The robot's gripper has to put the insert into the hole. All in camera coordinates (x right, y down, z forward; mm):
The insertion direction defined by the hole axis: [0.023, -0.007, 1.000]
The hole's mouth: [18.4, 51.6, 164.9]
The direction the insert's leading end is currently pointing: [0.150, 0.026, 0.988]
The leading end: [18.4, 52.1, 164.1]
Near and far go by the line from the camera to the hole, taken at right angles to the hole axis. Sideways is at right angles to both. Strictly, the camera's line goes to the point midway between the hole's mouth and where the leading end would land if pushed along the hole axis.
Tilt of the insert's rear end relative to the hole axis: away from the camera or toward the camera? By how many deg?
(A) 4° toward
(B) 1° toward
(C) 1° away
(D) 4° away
A
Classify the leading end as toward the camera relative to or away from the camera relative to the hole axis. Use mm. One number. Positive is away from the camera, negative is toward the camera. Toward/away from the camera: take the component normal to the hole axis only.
0.5
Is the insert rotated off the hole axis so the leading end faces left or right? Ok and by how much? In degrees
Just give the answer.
right, 7°
